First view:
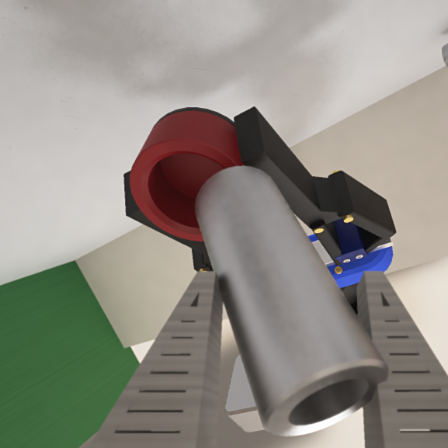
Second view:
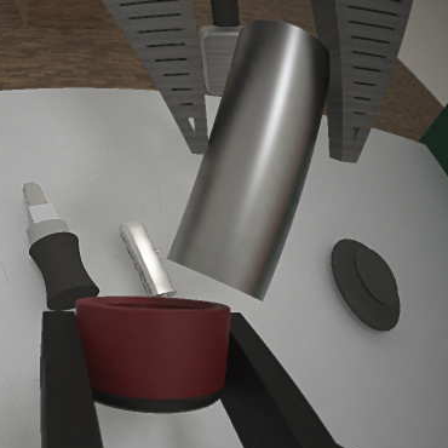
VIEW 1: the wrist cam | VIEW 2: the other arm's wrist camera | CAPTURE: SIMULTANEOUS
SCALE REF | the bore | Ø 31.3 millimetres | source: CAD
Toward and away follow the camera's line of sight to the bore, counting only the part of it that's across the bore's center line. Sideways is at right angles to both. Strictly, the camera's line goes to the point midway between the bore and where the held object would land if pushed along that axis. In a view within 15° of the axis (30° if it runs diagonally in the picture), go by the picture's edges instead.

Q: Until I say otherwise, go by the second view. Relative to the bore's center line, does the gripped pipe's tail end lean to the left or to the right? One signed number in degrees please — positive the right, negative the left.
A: 20
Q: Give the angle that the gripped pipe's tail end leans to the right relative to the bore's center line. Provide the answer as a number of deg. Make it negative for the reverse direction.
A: 20
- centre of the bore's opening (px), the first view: (193, 197)
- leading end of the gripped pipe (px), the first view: (238, 205)
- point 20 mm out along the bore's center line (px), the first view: (181, 235)
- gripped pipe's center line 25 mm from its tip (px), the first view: (260, 253)
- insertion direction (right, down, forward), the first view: [0.00, -0.75, 0.66]
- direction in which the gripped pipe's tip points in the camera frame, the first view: [-0.35, -0.69, 0.63]
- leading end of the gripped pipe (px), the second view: (215, 279)
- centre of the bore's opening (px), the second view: (153, 302)
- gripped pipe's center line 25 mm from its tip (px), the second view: (246, 193)
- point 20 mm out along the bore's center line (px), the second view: (154, 227)
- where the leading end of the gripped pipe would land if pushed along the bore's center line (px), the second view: (214, 305)
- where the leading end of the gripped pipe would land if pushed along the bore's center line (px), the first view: (240, 193)
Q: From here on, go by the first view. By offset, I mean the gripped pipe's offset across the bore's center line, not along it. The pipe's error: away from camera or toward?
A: Toward the camera.
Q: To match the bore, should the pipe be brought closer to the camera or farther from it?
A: Farther
